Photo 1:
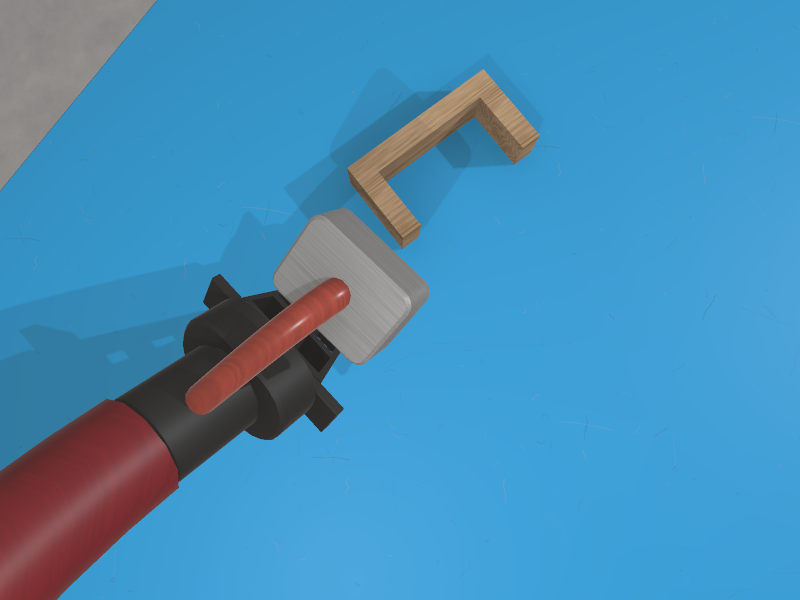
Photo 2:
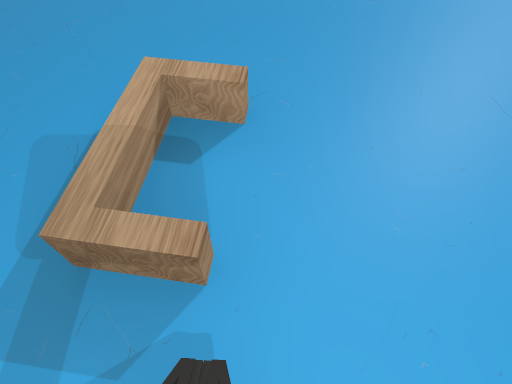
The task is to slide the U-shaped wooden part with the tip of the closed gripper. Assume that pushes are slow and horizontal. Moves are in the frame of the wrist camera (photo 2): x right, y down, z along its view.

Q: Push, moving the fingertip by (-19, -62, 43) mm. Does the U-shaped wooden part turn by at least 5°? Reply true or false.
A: true

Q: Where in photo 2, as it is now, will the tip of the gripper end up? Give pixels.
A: (176, 173)

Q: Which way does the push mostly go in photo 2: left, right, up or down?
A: up
